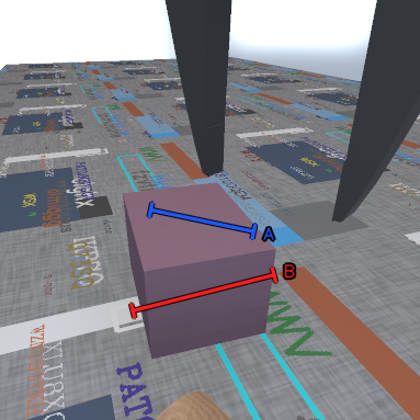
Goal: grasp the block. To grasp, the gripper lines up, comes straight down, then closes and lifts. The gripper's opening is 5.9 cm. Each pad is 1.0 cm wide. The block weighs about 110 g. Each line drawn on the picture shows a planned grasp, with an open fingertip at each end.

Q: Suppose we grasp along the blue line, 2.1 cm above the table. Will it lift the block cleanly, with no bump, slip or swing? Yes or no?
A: No
